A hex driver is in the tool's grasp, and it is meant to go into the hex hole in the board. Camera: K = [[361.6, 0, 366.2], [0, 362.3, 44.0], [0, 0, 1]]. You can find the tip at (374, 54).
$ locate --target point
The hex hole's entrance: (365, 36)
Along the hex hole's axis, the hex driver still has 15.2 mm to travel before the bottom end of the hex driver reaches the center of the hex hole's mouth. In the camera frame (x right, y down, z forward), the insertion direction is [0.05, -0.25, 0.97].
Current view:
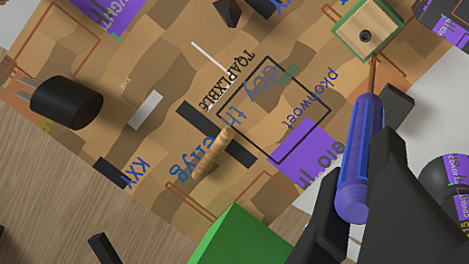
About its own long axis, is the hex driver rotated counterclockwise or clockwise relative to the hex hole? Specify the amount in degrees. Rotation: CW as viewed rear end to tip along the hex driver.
Can't tell exactly from this view: probably between 33° clockwise and 15° counterclockwise. I'd look again from closer, or from another side.
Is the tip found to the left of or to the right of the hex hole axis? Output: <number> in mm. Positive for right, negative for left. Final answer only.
6
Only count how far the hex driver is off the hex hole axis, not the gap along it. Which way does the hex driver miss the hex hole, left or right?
right
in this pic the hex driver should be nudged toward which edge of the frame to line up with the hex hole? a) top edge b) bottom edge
a
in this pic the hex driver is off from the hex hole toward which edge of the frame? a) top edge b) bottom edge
b
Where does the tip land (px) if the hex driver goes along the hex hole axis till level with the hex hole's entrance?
(374, 48)
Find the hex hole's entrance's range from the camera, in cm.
23.5 cm
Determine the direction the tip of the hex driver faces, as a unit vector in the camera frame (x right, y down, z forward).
[0.05, -0.24, 0.97]
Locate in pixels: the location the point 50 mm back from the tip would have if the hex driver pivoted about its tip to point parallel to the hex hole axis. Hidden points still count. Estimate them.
(370, 83)
